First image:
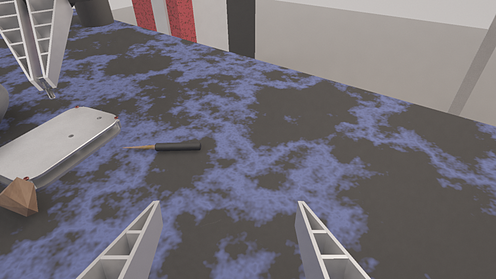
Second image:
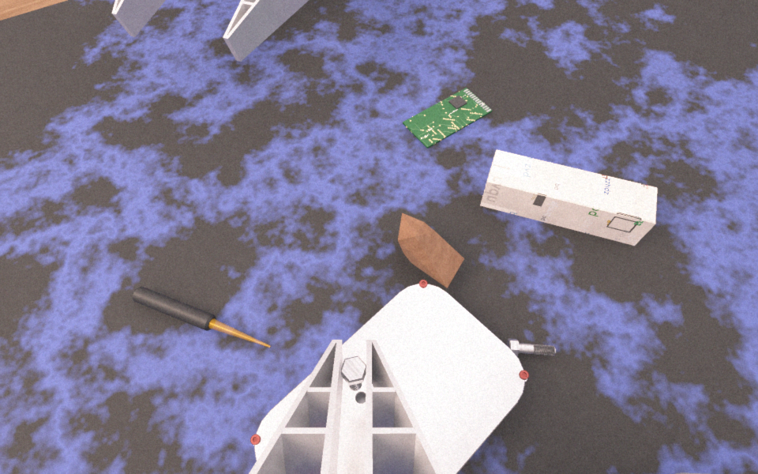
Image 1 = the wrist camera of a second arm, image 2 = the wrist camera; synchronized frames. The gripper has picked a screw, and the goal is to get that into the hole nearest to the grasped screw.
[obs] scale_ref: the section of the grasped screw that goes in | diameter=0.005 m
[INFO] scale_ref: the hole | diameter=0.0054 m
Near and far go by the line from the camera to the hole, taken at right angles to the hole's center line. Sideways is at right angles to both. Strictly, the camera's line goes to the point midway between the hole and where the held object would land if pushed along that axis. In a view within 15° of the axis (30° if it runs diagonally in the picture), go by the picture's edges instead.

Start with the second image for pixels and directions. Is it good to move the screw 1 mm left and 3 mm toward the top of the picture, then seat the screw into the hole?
Not yet. Swing the screw's back end 3° left, pivoting on its lower end. Then make that move, and guide it straight in.
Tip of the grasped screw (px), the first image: (52, 97)
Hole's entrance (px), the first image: (71, 135)
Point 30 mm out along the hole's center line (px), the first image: (59, 111)
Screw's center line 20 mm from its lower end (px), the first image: (42, 78)
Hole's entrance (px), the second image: (361, 397)
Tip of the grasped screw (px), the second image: (355, 384)
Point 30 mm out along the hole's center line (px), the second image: (356, 383)
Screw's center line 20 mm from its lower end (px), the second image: (353, 370)
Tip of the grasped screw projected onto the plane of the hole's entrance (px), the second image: (362, 405)
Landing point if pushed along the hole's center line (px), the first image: (70, 134)
